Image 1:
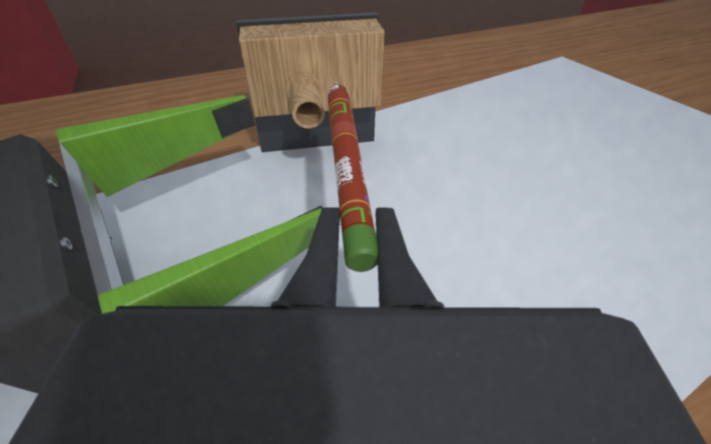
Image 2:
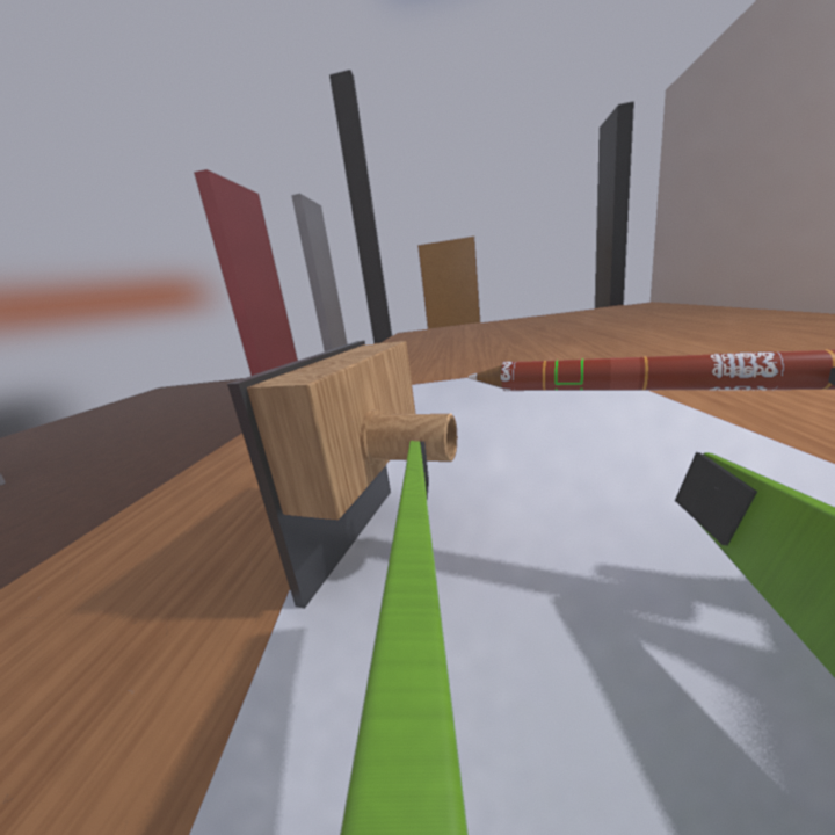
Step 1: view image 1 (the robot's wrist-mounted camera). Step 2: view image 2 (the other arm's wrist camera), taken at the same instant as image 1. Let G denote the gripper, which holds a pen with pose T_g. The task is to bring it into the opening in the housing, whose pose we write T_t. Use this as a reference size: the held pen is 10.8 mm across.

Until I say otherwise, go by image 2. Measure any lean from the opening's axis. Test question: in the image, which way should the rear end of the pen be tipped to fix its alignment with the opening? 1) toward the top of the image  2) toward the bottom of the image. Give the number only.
1
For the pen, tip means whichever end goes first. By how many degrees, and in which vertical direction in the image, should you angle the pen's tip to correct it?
2° down
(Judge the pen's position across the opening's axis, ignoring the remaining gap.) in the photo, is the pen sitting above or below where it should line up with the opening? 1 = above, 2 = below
1
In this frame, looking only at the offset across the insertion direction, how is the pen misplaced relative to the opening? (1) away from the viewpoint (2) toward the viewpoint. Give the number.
1
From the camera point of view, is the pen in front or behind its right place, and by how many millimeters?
Behind, 9 mm
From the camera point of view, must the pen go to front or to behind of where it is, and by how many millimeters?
To front, 9 mm
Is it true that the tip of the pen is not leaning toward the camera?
Yes
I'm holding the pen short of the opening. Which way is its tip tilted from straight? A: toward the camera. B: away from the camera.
B
